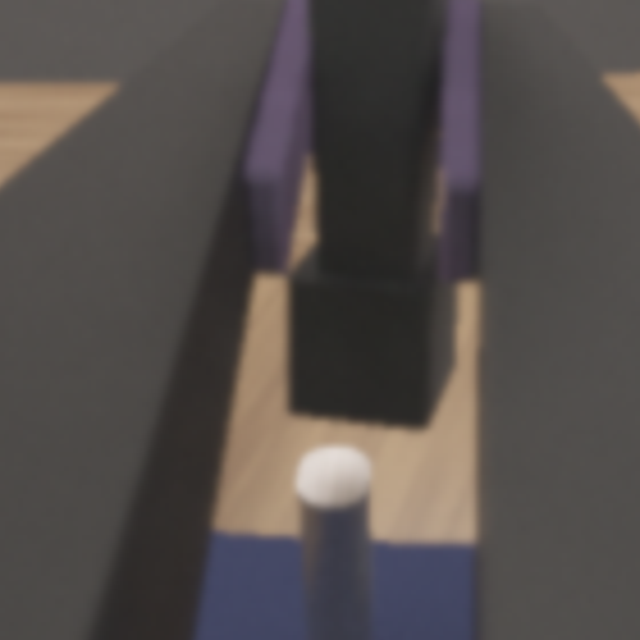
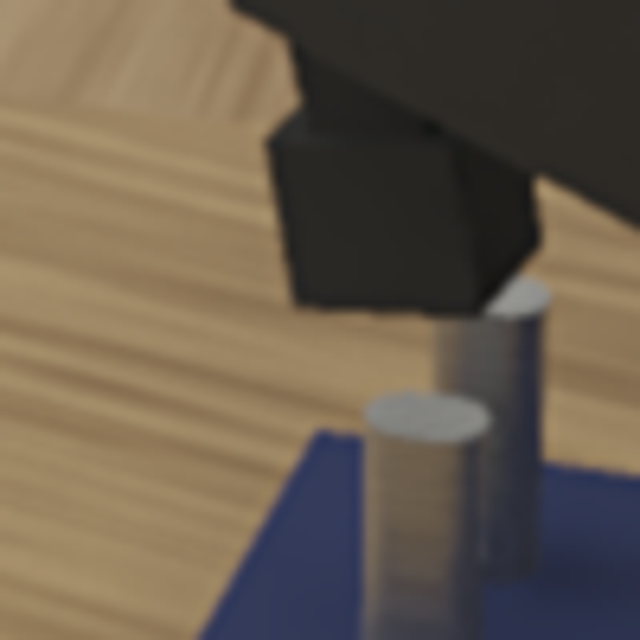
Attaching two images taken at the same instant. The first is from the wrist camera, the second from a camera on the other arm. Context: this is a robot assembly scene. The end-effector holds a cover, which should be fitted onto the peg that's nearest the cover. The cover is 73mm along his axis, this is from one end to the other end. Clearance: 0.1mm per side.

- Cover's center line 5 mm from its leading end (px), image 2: (407, 204)
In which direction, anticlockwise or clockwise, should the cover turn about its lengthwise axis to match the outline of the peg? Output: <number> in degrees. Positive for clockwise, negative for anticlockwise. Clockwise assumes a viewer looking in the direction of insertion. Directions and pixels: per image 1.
-9
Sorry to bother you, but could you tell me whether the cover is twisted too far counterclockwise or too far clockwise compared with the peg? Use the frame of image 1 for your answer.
Clockwise
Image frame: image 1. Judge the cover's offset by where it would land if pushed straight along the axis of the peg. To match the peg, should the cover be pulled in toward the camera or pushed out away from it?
Pulled in
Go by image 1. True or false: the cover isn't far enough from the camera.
False
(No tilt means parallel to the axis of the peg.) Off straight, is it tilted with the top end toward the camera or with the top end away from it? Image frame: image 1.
Top away
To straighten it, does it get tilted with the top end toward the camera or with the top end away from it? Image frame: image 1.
Top toward
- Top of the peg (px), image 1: (334, 476)
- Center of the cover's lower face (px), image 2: (419, 278)
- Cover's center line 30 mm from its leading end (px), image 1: (381, 16)
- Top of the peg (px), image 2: (426, 416)
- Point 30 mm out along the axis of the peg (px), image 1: (325, 143)
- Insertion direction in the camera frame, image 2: [0.04, 0.85, 0.53]
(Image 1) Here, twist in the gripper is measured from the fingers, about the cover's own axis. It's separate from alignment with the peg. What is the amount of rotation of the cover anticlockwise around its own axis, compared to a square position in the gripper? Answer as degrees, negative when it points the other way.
-9
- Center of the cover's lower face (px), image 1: (375, 390)
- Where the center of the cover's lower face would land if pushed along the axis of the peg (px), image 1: (376, 466)
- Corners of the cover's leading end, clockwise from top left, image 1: (328, 350), (458, 363), (428, 435), (284, 417)
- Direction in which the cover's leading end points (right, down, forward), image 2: [0.19, 0.86, 0.46]
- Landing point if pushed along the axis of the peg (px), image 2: (417, 388)
